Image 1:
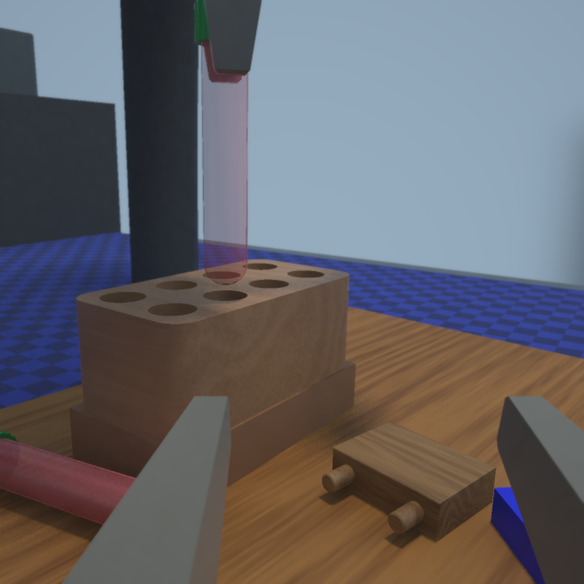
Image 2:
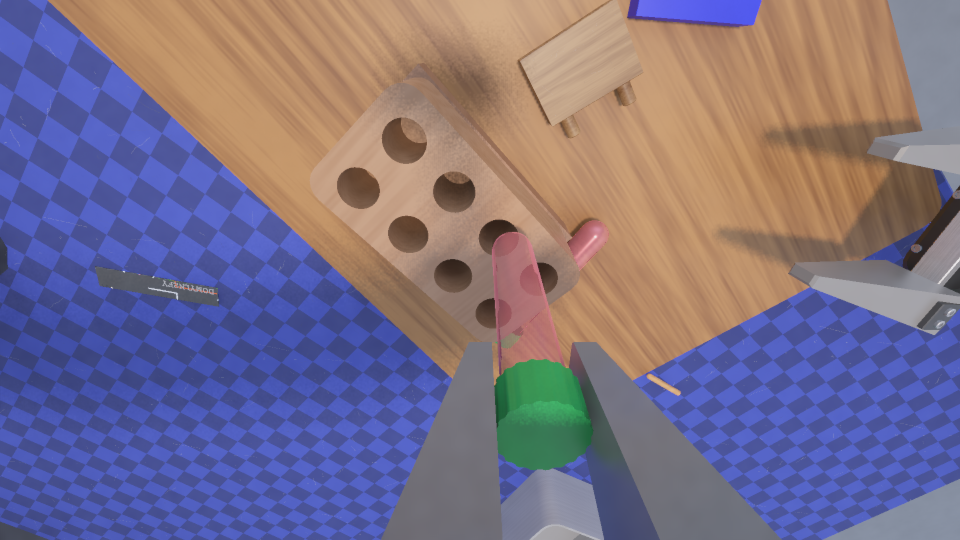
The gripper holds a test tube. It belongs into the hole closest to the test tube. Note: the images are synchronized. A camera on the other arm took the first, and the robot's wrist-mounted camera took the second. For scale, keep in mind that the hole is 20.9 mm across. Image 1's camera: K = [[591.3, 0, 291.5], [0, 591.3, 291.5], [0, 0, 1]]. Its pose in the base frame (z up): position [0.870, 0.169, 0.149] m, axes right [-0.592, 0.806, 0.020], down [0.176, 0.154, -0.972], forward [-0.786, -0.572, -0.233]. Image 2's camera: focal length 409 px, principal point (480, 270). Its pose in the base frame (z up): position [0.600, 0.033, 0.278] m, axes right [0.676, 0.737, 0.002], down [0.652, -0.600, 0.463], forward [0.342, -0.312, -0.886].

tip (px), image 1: (225, 284)
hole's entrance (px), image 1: (225, 295)
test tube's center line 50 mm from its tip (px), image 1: (225, 173)
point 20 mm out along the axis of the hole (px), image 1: (225, 253)
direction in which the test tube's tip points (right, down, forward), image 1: [-0.02, 0.97, 0.23]
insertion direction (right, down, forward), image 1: [-0.02, 0.97, 0.23]
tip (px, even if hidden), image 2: (511, 244)
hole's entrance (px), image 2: (498, 238)
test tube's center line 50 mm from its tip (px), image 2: (519, 295)
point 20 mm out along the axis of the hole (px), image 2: (500, 254)
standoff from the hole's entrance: 6.7 mm
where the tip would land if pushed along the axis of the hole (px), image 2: (510, 238)
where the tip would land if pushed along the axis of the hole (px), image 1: (225, 298)
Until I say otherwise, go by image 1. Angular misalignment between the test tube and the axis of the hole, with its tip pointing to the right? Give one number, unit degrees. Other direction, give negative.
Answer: 0
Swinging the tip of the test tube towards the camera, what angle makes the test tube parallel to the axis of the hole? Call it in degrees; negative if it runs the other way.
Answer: 0
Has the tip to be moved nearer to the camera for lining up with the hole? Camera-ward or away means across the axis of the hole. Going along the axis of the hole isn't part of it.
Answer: no
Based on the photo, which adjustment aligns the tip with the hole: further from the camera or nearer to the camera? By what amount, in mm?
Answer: further, 5.9 mm
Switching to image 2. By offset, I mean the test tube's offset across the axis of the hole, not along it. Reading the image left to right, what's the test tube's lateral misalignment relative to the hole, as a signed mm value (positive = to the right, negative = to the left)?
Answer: +5.8 mm
